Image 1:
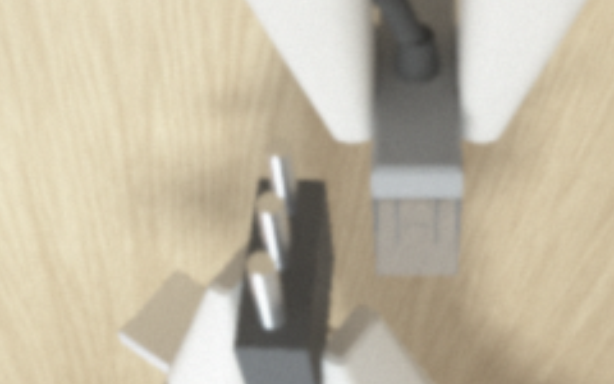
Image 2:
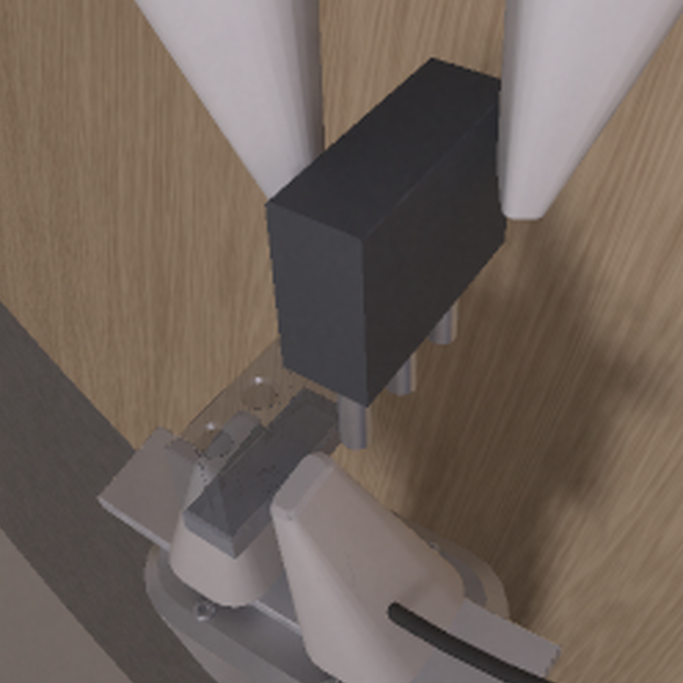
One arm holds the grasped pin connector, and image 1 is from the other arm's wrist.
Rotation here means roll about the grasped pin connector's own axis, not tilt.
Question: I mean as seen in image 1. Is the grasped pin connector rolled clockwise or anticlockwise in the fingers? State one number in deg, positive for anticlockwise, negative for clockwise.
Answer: 31
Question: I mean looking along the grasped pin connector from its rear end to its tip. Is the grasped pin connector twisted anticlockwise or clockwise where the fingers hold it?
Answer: clockwise
